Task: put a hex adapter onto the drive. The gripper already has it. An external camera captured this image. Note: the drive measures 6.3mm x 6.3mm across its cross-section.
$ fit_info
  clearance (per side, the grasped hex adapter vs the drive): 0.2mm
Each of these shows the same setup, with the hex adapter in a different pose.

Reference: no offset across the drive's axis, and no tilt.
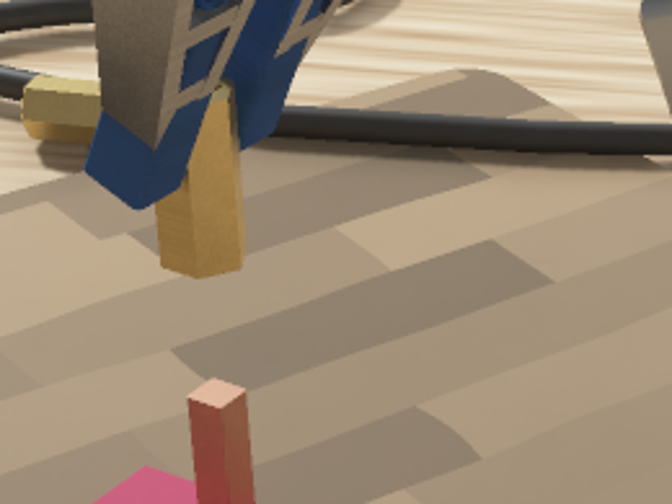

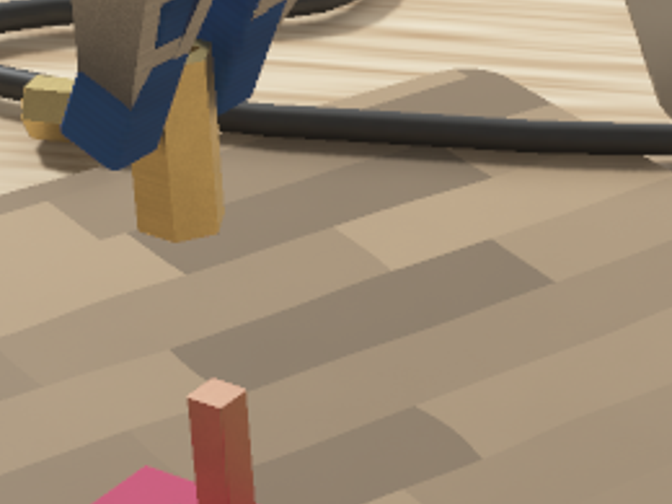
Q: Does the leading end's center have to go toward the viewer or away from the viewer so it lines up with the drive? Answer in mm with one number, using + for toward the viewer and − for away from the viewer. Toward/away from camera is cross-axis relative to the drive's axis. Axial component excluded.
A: +2.4

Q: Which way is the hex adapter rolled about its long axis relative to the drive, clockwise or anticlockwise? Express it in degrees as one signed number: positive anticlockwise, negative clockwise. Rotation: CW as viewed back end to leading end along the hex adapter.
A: 0

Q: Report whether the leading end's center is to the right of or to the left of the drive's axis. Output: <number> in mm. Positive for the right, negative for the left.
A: -2.7

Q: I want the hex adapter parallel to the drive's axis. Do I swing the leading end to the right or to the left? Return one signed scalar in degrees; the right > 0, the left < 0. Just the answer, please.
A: 0

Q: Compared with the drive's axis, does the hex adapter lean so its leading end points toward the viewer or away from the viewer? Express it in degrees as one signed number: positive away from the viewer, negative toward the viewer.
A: -1

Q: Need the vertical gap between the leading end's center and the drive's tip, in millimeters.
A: 27.0

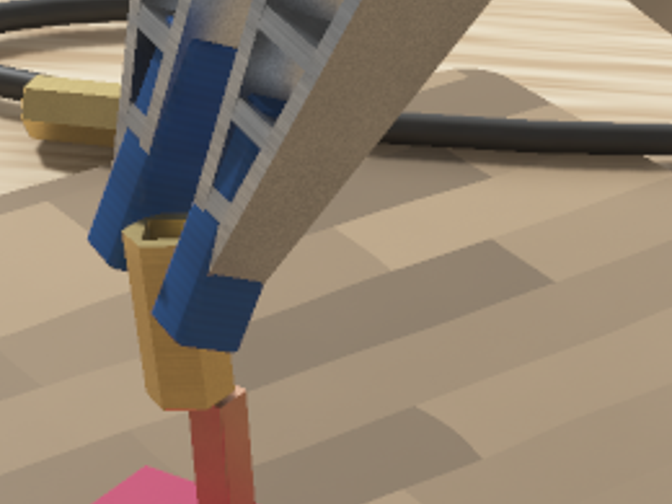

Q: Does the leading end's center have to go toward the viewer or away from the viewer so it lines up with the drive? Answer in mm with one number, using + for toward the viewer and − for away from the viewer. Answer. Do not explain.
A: -0.4

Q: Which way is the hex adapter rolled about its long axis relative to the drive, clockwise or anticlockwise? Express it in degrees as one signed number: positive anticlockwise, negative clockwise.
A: +30

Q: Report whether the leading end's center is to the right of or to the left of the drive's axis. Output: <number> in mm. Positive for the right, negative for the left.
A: -3.7

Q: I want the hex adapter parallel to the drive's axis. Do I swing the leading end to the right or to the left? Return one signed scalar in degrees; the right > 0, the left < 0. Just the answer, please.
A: -2

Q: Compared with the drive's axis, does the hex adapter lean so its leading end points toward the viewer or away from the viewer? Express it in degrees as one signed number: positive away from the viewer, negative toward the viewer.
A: -3

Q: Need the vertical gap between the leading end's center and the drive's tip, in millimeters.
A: 0.6

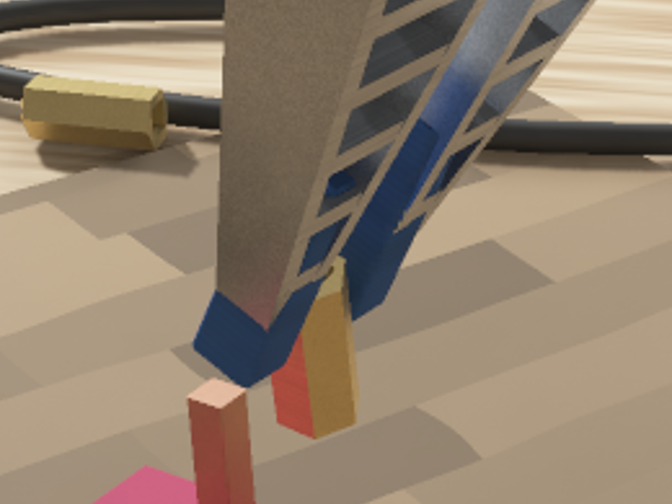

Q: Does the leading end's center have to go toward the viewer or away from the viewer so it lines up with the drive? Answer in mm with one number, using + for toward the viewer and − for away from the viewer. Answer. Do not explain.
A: -10.3

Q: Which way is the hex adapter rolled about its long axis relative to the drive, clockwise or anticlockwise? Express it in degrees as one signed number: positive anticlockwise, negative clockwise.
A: 0

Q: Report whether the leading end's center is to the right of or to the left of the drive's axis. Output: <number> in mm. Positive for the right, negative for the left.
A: +14.4

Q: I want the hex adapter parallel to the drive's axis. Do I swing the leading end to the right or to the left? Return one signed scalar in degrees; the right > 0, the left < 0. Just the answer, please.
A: -3

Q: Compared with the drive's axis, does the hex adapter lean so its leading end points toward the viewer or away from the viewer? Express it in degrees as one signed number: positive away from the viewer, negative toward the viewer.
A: +13

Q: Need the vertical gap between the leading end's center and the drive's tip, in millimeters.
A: 2.3

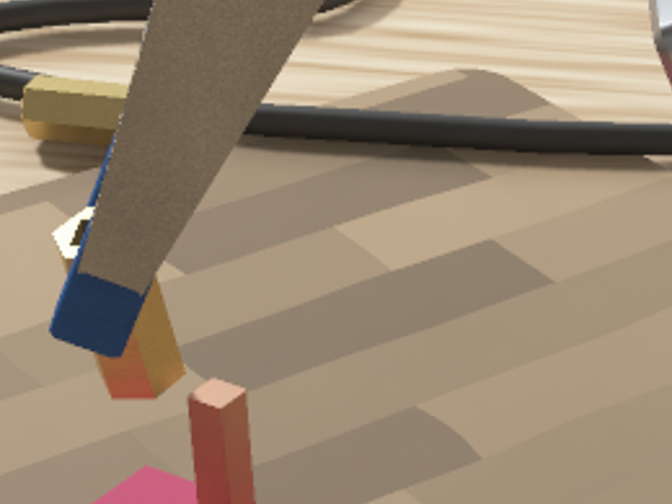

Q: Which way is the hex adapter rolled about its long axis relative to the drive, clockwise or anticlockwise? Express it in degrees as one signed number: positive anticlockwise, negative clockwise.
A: +24

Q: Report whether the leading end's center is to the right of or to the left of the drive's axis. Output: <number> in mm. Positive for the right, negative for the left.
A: -10.2

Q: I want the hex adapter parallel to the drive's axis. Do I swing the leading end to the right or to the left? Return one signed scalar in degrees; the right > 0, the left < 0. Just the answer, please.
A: -9

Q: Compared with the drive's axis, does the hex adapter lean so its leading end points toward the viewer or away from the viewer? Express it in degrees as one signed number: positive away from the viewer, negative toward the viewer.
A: +8

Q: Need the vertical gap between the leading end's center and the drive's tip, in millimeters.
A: 2.5

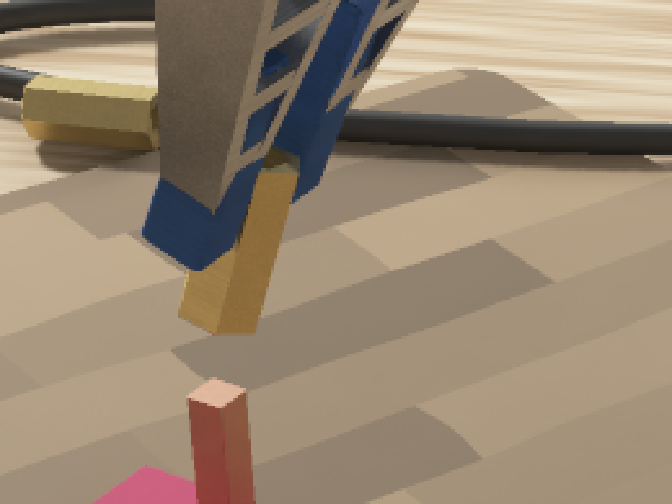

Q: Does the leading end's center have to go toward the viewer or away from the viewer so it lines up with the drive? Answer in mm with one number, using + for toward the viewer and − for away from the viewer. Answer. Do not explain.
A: +3.3

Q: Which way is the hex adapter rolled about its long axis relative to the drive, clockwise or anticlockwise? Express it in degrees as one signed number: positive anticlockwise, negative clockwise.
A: +4

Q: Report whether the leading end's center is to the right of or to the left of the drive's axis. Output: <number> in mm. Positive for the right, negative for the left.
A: +1.1

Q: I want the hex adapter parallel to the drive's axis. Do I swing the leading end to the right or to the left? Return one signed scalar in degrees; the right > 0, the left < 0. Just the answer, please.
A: +17

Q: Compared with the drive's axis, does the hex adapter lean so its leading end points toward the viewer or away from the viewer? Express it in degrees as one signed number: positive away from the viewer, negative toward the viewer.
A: -2

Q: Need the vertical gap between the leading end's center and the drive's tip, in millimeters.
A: 10.9

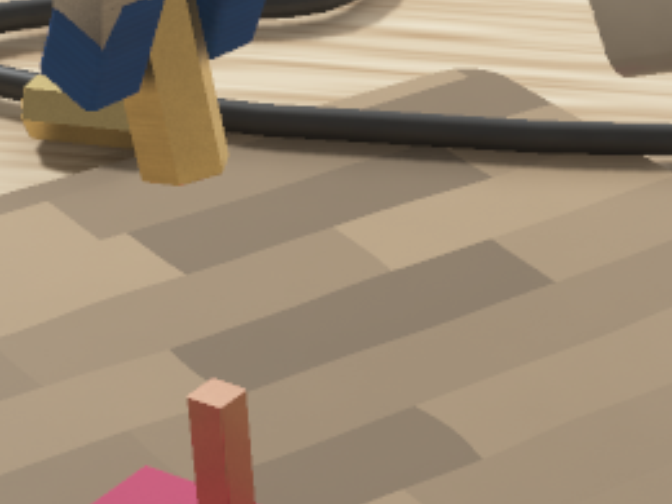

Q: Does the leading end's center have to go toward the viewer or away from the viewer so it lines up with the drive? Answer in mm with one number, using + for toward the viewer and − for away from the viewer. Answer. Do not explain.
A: -1.1

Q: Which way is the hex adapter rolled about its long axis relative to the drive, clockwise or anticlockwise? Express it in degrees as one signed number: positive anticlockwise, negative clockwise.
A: +1

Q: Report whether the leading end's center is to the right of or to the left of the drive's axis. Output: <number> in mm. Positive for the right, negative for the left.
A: -1.4

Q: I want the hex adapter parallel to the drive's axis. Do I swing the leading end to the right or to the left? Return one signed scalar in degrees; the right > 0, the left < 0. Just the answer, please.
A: -7

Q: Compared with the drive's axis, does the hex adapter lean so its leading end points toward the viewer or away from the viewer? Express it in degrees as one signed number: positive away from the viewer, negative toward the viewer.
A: -6

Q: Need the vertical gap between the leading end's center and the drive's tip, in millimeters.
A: 37.0

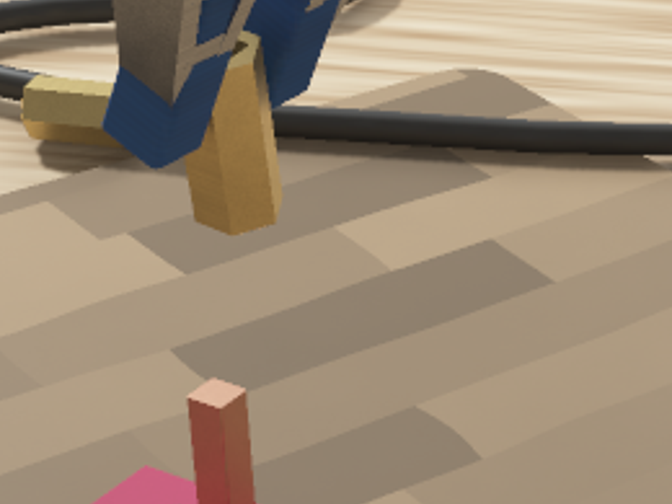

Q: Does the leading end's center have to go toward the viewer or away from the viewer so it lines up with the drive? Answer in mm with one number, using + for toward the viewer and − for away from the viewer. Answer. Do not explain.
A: -3.1

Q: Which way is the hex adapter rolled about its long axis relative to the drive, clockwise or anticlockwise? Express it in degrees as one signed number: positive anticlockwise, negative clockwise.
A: -3

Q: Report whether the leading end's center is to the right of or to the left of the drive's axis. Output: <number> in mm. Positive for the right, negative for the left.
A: +5.4

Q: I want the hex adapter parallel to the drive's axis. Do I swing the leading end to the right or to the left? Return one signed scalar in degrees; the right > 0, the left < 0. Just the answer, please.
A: -4

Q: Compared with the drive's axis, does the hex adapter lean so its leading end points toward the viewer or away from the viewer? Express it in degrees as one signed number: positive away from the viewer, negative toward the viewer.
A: +8

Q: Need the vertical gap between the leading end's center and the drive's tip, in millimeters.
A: 31.4
